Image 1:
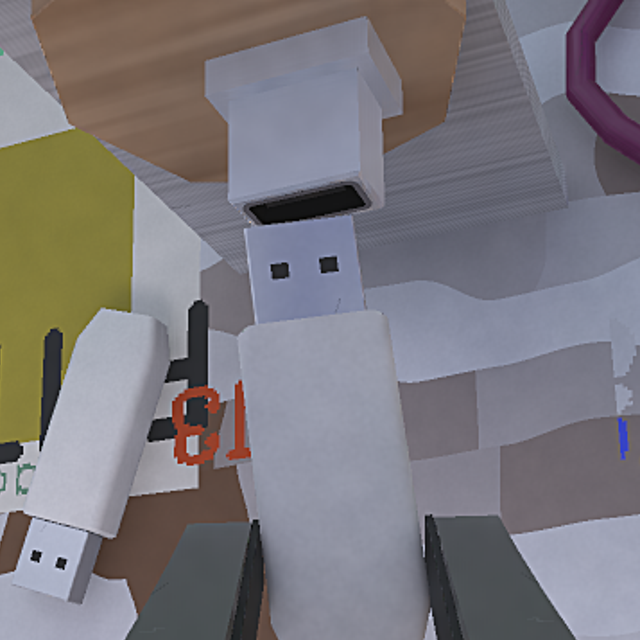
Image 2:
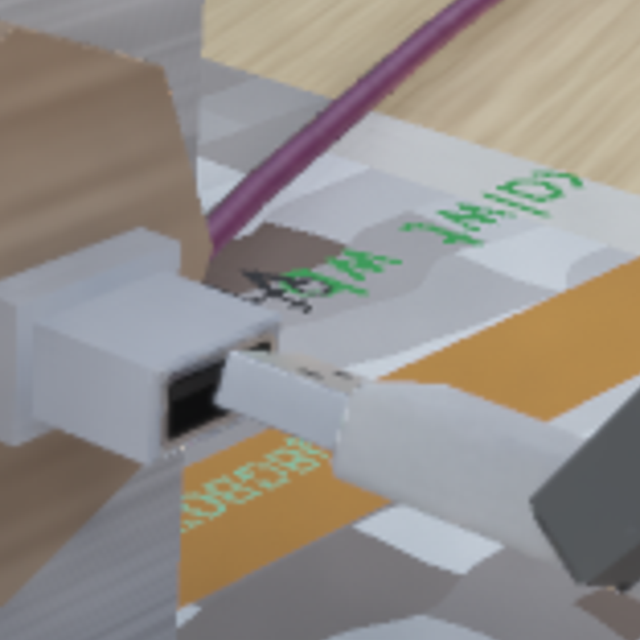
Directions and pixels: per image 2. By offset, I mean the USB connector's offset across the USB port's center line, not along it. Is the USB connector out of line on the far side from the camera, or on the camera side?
On the camera side, 1 mm.

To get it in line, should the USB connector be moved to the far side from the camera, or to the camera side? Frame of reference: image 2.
To the far side from the camera, 1 mm.

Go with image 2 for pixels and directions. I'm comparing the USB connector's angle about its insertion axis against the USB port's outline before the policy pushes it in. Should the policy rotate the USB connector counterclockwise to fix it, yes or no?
Yes.

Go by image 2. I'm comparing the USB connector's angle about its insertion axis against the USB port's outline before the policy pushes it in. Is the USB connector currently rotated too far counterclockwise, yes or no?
No.

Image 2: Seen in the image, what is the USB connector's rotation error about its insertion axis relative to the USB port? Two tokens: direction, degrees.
clockwise 20

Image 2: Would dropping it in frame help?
Yes

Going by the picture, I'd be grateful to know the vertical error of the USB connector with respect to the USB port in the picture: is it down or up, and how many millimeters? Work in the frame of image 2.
Up, 2 mm

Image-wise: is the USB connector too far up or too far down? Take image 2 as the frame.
Too far up

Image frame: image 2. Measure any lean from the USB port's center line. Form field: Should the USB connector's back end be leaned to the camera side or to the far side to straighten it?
The back end should be leaned 6° to the camera side.

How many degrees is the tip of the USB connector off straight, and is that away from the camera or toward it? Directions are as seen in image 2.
6°, toward the camera

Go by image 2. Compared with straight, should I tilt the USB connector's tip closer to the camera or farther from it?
Farther from the camera.
